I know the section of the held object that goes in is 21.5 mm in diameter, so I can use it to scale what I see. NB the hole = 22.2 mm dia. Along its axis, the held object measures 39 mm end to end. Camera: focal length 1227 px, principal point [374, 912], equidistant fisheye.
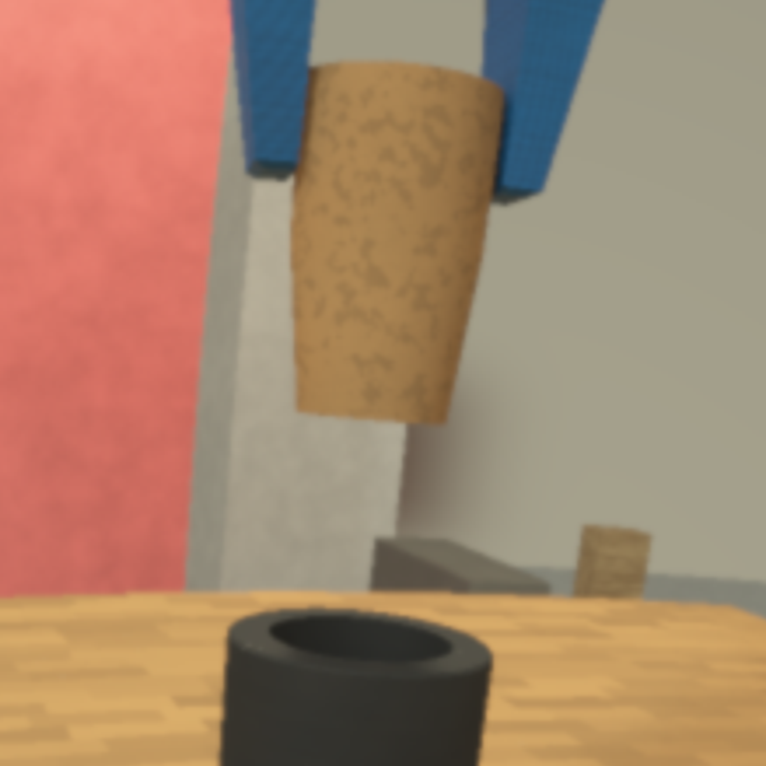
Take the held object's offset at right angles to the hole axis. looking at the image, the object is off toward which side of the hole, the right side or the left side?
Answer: the left side
